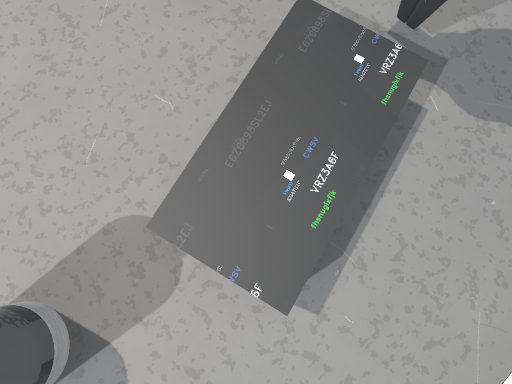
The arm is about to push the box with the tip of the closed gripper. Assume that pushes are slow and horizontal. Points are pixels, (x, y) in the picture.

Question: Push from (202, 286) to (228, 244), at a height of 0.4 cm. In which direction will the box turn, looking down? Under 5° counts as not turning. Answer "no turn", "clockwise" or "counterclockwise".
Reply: no turn
